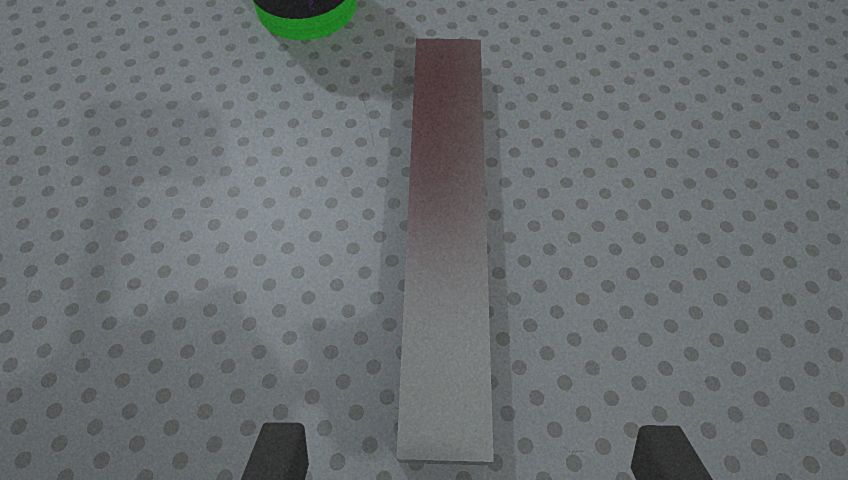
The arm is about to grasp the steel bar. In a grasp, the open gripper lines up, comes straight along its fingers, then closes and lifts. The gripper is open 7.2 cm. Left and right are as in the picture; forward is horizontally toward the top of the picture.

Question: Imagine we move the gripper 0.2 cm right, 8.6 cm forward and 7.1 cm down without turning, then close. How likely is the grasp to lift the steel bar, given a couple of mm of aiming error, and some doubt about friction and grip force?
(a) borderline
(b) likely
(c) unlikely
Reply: a

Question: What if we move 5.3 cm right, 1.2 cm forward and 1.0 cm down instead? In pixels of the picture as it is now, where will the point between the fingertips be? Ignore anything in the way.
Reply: (677, 398)

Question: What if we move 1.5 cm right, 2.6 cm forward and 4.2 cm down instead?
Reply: (504, 369)
